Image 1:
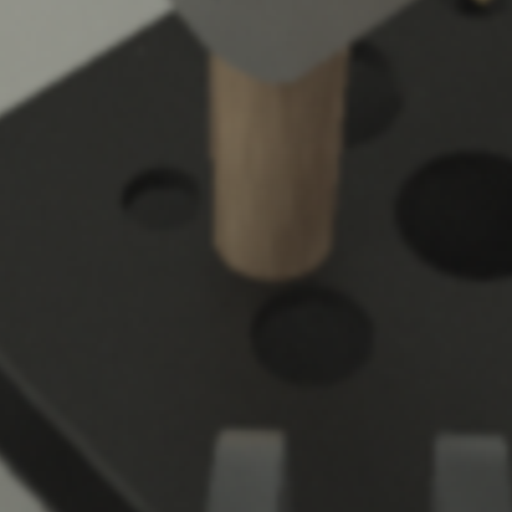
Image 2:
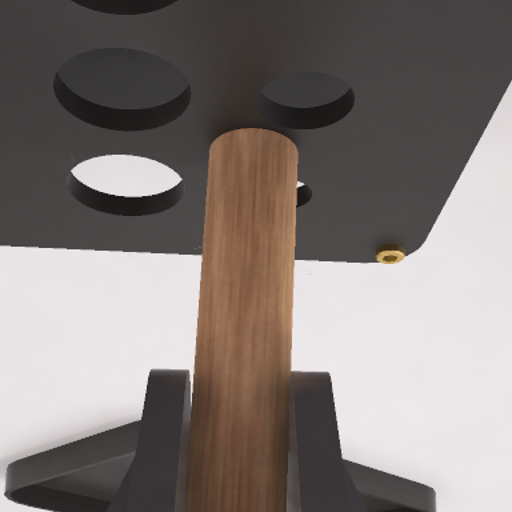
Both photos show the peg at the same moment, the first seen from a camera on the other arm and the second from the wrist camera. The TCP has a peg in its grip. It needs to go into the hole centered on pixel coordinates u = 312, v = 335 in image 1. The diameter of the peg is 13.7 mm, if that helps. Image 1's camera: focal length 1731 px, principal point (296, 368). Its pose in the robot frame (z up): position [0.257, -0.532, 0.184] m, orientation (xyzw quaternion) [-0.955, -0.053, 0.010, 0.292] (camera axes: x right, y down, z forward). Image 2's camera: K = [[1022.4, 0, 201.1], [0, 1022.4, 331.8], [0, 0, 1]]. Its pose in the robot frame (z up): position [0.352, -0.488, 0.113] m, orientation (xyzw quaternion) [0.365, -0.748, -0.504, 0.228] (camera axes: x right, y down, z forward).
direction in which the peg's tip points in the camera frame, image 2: [0.06, -0.92, 0.39]
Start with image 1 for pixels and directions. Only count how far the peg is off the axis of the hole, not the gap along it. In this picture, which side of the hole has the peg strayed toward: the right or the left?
It has strayed toward the left.
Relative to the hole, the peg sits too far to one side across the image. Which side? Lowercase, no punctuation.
left
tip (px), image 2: (253, 153)
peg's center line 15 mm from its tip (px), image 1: (276, 144)
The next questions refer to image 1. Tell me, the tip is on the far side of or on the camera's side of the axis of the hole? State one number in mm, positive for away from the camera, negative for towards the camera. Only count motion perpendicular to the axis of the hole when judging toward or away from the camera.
14.1
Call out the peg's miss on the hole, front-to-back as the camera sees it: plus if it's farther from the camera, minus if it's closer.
+14.1 mm
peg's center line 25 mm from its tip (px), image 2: (246, 299)
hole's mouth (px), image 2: (305, 101)
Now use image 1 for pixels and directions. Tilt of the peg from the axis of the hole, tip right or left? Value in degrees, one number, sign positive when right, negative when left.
-1
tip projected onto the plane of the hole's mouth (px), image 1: (273, 235)
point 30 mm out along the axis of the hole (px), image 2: (308, 290)
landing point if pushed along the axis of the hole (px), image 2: (253, 151)
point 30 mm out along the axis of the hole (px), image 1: (317, 158)
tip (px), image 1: (273, 233)
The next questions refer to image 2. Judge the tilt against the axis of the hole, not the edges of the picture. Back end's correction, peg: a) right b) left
a
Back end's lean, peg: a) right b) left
b
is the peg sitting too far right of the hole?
no
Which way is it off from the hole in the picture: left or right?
Left
